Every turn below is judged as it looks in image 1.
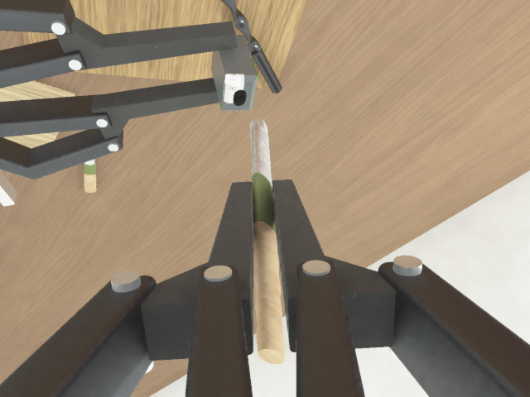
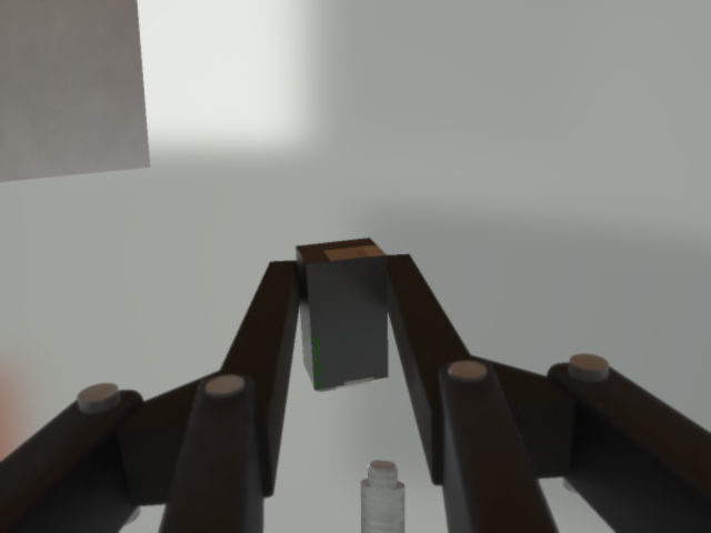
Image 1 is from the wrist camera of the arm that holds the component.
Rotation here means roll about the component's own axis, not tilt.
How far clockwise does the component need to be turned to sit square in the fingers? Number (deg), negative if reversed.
16

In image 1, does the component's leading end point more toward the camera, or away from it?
Away
